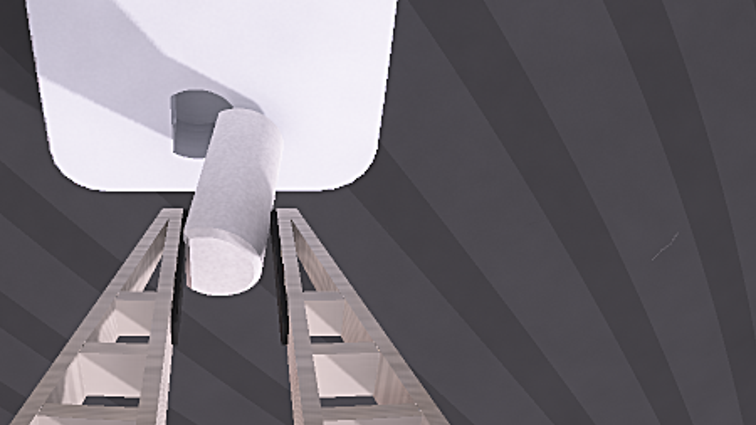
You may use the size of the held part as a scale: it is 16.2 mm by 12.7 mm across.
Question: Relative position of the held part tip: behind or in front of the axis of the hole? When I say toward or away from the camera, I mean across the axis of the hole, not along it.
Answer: Behind

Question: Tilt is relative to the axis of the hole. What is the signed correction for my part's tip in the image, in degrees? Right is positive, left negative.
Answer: -9.8°

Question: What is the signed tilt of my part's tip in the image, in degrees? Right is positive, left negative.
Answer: 9.8°

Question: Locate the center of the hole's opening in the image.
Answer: (196, 125)

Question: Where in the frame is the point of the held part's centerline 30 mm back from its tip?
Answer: (216, 246)

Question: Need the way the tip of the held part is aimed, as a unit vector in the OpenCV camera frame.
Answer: [0.16, -0.57, 0.81]

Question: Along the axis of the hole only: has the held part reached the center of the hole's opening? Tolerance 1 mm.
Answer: Yes

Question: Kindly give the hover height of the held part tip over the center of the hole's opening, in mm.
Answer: 0.8 mm

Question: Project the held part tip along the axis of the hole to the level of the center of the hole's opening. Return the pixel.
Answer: (243, 136)
